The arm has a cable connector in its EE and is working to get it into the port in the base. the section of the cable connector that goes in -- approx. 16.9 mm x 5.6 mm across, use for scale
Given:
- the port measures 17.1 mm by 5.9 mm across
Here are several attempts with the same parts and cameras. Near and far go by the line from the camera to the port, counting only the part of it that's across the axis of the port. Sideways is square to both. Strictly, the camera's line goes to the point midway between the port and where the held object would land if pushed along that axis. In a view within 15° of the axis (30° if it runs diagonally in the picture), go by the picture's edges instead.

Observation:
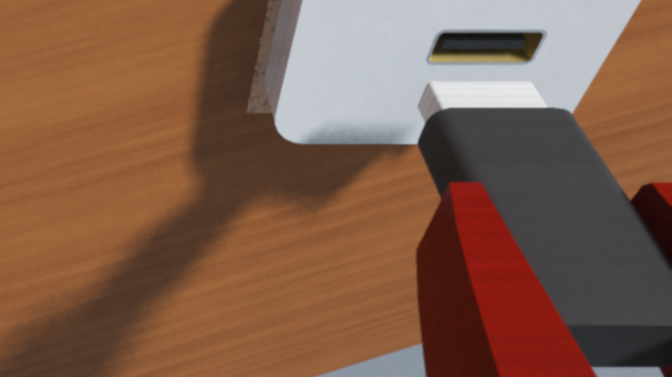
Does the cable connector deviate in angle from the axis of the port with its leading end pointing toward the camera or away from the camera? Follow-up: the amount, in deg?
0°
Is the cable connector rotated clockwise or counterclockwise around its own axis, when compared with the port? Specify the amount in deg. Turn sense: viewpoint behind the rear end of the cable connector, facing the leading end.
0°
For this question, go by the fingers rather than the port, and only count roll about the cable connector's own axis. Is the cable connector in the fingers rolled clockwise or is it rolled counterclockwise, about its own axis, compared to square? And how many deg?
0°
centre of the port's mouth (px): (485, 47)
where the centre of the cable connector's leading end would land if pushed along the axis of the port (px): (457, 65)
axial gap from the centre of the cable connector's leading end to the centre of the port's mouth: 8 mm

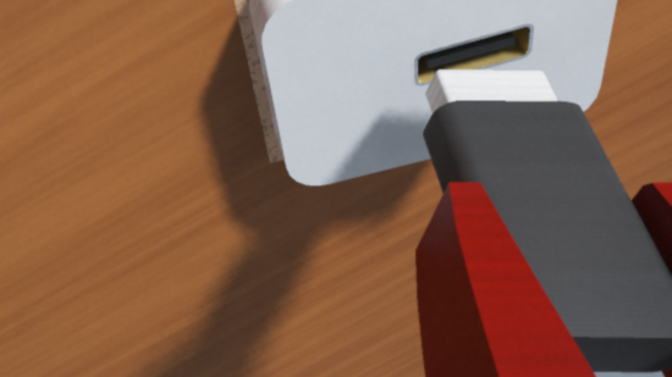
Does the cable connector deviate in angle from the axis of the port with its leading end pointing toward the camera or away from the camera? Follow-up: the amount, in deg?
3° toward
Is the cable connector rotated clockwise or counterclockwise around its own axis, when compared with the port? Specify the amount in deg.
19° clockwise
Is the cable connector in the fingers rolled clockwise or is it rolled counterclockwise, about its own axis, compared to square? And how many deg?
0°
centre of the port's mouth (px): (472, 55)
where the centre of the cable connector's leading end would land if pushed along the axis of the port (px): (470, 64)
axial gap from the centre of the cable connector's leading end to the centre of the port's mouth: 5 mm

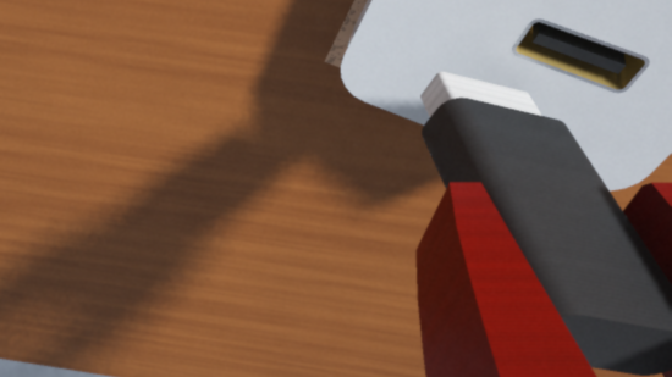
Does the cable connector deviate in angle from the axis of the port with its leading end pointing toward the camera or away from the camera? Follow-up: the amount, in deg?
12° toward
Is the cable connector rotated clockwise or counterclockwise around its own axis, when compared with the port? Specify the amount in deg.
5° clockwise
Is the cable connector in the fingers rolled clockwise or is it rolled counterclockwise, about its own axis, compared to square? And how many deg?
15° clockwise
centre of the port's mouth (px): (578, 56)
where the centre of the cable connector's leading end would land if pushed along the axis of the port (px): (475, 75)
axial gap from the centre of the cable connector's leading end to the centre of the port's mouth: 6 mm

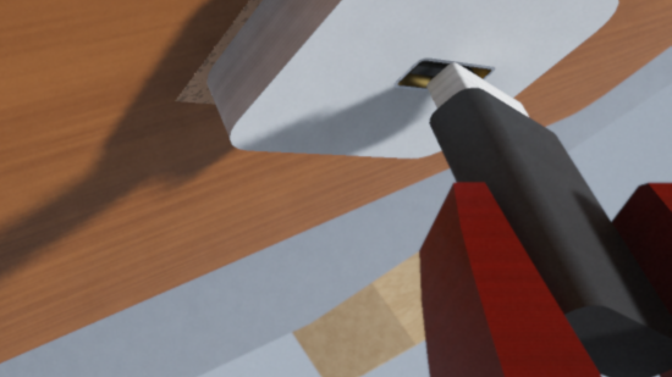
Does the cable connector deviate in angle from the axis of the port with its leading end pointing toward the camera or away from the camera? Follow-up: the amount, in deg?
20° away
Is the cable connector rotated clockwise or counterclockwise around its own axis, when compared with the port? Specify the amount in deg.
9° clockwise
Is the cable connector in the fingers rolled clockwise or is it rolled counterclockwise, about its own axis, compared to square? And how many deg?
31° clockwise
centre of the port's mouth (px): (445, 77)
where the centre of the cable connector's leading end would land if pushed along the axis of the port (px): (464, 80)
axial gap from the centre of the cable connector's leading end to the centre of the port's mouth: 3 mm

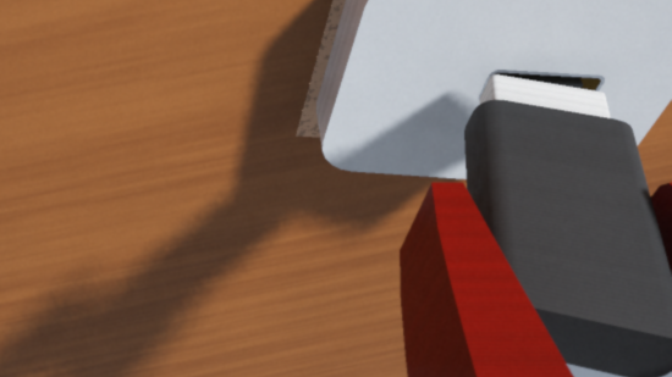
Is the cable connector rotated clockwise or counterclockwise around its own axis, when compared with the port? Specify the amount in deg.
0°
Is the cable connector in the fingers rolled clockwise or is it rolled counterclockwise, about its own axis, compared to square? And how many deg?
0°
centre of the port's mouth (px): (540, 89)
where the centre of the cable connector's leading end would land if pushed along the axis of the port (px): (532, 80)
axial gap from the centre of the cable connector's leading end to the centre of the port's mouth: 4 mm

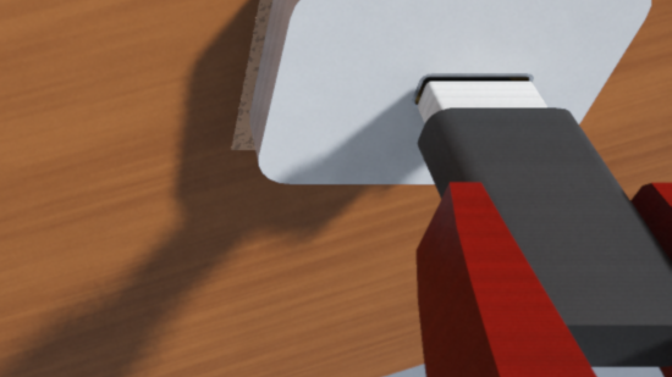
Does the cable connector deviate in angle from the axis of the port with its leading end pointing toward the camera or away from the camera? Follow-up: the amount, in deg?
0°
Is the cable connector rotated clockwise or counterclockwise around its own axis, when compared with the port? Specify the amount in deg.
0°
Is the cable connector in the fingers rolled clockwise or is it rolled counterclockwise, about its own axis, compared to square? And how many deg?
0°
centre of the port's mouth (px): (471, 90)
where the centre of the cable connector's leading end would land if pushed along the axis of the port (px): (471, 90)
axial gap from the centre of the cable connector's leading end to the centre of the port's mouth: 1 mm

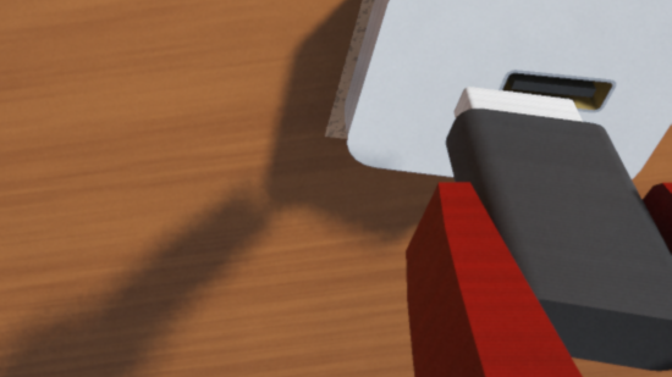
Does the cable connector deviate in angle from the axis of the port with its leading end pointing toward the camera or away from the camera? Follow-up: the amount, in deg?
0°
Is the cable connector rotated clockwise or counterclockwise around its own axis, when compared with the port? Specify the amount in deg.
2° clockwise
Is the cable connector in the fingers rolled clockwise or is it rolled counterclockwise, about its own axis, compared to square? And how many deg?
2° clockwise
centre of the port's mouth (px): (554, 91)
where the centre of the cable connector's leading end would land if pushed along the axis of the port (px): (496, 65)
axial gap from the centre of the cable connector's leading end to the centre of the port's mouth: 13 mm

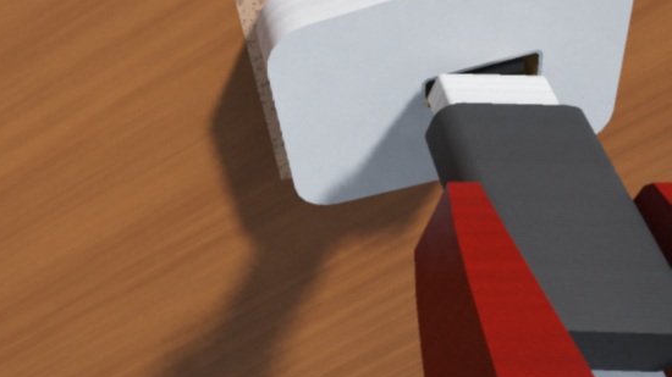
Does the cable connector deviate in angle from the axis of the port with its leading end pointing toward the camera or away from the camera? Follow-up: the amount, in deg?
1° toward
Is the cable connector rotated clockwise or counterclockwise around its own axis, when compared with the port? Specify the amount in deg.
20° clockwise
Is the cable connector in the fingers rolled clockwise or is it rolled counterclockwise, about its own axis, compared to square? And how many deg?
0°
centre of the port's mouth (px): (480, 80)
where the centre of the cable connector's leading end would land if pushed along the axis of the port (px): (480, 80)
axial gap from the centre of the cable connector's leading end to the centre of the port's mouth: 2 mm
